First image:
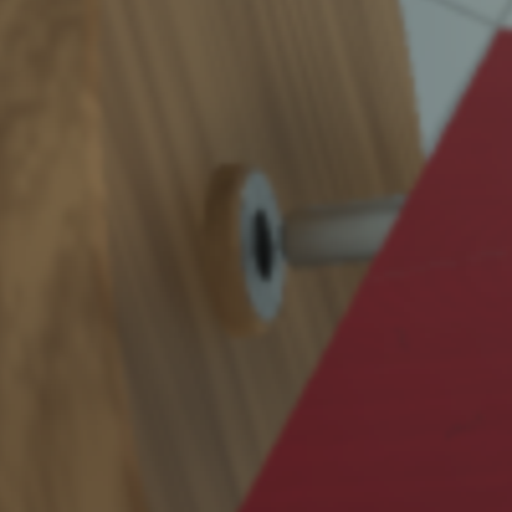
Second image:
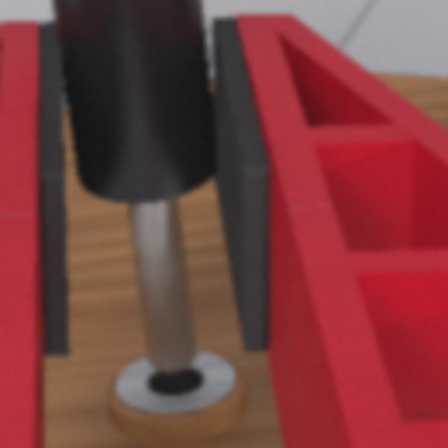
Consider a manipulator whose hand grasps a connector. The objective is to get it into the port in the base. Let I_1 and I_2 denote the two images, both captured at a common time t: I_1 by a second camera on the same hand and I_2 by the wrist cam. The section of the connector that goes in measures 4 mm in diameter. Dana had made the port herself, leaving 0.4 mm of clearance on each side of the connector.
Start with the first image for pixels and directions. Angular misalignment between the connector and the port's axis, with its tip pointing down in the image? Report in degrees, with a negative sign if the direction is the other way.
-2
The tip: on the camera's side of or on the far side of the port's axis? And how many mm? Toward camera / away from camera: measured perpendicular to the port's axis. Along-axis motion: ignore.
0 mm
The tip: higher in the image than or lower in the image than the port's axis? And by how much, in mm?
0 mm
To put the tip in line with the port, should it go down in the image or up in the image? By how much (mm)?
0 mm
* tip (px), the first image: (286, 239)
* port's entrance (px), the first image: (262, 245)
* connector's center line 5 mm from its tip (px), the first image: (357, 231)
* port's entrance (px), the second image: (175, 381)
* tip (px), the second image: (173, 362)
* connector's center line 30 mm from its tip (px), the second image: (130, 24)
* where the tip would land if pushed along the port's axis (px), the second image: (175, 380)
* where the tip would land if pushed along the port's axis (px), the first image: (262, 243)
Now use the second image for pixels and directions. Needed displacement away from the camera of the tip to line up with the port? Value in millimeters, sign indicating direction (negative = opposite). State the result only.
0
